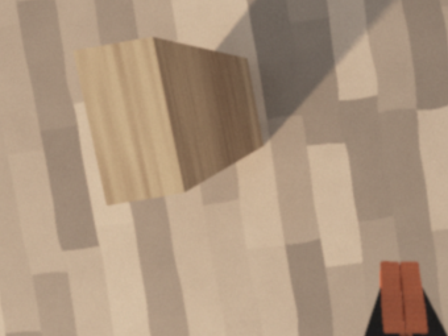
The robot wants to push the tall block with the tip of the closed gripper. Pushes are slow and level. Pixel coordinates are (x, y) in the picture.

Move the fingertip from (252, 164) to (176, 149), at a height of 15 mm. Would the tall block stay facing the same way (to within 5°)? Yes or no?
No

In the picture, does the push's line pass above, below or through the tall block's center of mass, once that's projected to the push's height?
Below it
